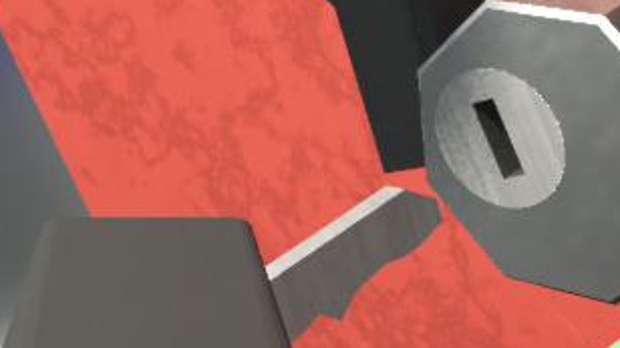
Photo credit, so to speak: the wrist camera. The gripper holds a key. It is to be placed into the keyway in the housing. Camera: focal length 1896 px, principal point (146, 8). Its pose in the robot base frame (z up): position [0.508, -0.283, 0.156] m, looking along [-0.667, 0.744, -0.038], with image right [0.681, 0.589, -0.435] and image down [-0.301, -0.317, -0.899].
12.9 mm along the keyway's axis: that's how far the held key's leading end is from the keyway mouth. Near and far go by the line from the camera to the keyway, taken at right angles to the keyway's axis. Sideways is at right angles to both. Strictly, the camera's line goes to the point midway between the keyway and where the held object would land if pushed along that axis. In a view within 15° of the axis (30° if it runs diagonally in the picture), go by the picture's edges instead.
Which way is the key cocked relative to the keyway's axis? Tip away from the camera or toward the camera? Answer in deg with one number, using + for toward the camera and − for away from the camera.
10.2
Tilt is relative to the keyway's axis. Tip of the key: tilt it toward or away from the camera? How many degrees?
Away, 10.2°
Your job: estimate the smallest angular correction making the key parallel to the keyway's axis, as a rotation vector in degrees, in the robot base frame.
[-2, 1, 10]
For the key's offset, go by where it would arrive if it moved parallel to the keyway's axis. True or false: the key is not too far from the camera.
True
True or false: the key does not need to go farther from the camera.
False
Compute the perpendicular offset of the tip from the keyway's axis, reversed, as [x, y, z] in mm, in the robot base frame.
[-1.1, 0.1, 1.3]
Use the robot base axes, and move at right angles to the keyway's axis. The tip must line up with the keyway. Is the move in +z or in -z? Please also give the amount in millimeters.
1 mm +z
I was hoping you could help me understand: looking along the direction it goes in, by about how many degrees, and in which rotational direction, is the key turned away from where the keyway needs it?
14.9° clockwise
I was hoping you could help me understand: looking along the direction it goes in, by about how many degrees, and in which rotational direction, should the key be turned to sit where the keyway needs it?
14.9° counterclockwise
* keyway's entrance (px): (498, 138)
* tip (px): (430, 208)
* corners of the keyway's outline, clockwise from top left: (471, 103), (493, 97), (525, 174), (503, 179)
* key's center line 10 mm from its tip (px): (346, 266)
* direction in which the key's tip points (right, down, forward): [0.74, -0.40, 0.55]
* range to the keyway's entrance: 16.5 cm
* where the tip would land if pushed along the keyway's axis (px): (515, 149)
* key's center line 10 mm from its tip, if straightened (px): (358, 258)
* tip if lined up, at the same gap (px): (413, 196)
